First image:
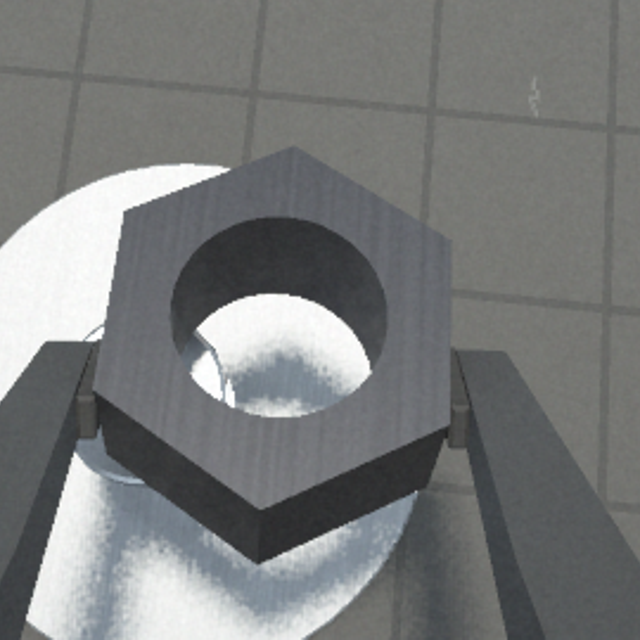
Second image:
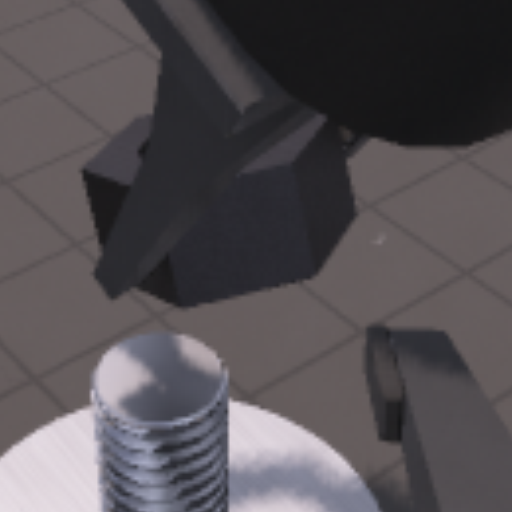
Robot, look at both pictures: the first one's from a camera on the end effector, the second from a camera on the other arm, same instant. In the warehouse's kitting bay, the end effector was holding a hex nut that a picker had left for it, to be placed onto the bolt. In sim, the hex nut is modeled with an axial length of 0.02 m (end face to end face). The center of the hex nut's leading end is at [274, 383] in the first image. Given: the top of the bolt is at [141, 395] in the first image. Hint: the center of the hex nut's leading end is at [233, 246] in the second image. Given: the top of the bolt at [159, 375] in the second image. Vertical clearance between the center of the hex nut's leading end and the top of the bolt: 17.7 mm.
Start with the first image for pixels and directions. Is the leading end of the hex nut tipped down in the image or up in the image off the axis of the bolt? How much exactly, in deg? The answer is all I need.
down, 17.6 deg
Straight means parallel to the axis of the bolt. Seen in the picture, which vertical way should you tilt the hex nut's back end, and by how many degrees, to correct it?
Down, 17.6°
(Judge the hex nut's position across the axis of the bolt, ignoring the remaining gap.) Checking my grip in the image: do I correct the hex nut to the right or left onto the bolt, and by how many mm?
Left, 18.1 mm
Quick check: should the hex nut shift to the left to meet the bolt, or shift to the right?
It should shift to the left.
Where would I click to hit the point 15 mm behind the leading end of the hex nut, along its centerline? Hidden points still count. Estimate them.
[277, 332]
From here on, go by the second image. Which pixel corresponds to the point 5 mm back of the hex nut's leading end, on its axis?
[227, 220]
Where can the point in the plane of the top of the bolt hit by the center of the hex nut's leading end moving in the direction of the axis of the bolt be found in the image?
[233, 325]
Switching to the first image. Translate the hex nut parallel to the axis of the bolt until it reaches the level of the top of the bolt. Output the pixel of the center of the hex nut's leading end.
[274, 394]
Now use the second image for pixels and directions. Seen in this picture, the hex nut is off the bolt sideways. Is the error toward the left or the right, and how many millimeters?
Toward the right, 13.2 mm
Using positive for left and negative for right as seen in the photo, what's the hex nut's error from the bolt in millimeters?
-13.2 mm
